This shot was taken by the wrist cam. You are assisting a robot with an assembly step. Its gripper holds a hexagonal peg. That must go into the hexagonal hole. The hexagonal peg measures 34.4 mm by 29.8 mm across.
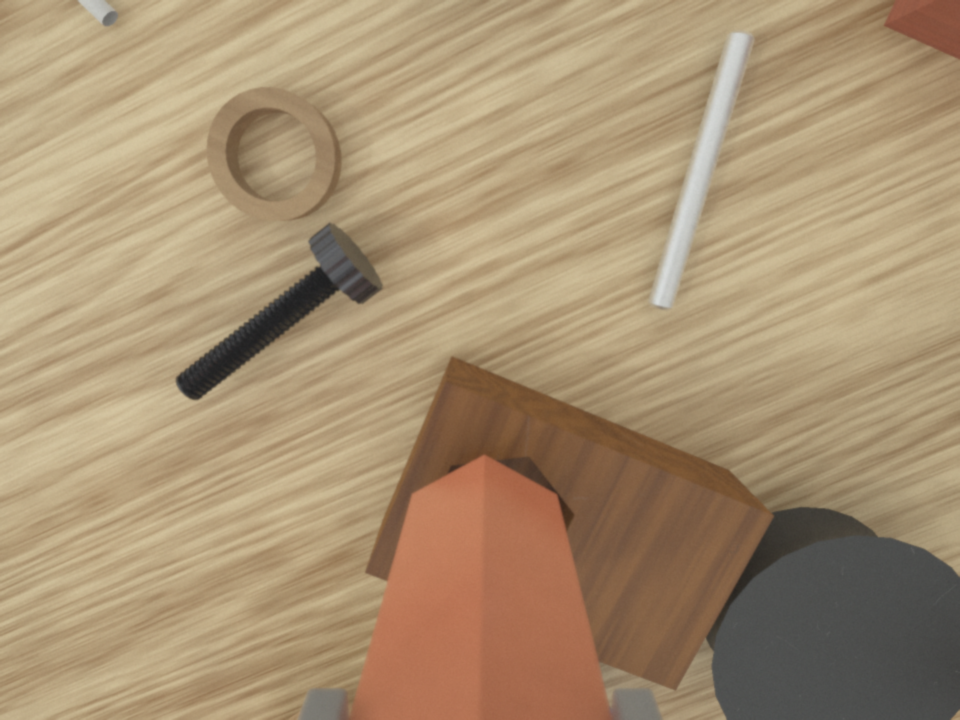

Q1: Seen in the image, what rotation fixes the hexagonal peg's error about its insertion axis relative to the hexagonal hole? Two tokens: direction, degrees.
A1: clockwise 23
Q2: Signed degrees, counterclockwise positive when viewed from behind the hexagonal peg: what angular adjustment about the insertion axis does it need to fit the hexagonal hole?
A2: -23
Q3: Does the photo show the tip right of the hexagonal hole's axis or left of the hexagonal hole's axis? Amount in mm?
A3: Left, 3 mm
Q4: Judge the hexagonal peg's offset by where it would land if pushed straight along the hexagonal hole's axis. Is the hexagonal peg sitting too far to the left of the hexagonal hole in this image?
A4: Yes
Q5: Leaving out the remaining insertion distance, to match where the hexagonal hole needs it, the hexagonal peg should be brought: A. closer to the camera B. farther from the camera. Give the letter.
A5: B
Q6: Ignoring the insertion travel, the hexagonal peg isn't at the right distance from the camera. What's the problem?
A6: It's too close to the camera.
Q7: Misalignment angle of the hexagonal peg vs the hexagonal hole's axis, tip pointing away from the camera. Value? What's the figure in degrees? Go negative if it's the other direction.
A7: 0
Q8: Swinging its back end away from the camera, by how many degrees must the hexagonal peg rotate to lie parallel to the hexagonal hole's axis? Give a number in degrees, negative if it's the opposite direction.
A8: 0
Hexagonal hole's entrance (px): x=498, y=523
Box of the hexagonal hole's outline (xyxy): [425, 457, 571, 586]
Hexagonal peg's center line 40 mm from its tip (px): x=482, y=659
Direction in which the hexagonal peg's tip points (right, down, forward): [0.01, -0.21, 0.98]
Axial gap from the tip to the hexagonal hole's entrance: 10 mm
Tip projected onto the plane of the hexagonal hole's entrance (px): x=484, y=511
